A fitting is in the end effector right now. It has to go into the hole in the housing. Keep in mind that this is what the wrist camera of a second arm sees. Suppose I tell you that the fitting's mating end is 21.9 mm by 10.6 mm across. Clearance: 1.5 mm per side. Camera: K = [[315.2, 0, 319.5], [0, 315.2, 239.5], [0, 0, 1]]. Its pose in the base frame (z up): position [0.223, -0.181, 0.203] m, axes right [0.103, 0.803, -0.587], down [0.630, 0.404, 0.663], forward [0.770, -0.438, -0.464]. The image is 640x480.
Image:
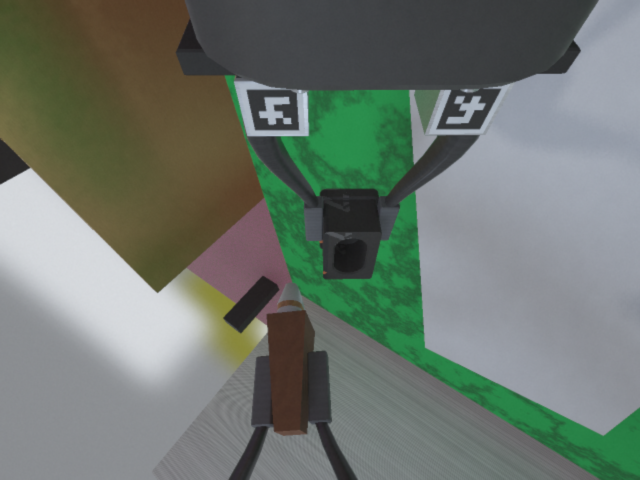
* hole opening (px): (350, 257)
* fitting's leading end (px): (292, 288)
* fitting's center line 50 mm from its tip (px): (291, 405)
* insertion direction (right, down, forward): [-0.01, -0.77, 0.63]
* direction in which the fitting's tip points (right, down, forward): [-0.04, -0.80, 0.60]
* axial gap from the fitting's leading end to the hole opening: 2.9 mm
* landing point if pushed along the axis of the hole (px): (293, 283)
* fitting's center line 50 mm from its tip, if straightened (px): (286, 404)
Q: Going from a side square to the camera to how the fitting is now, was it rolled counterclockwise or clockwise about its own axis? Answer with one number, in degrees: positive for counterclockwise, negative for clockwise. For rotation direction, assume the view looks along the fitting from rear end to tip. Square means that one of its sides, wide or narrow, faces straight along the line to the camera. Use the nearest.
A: +13
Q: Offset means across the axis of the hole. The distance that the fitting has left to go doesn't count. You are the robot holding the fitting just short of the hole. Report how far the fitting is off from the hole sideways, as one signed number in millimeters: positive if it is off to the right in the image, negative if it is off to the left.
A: -26.1 mm
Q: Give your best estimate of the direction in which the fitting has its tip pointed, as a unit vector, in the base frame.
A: [-0.04, -0.62, -0.78]
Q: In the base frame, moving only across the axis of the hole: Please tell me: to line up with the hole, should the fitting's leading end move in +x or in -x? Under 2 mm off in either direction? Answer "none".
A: -x
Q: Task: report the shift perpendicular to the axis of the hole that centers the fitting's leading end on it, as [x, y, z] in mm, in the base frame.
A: [-17.5, 22.4, -16.7]
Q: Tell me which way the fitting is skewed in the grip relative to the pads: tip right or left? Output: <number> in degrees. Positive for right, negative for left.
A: 0
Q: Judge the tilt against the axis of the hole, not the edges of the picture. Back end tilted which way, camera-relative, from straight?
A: Away from the camera.
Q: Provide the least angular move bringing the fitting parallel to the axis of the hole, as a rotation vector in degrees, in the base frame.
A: [2, -2, 1]
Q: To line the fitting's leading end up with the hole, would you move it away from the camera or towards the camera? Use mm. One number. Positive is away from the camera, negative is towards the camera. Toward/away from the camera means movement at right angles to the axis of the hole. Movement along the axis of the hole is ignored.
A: -20.1
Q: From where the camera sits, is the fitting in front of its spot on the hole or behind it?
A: behind
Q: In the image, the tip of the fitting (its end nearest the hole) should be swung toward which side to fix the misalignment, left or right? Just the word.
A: right
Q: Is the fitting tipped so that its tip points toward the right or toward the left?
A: Its tip points toward the left.
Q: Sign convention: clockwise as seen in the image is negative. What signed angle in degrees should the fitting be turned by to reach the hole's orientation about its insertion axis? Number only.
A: -8
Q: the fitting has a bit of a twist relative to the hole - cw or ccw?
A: ccw
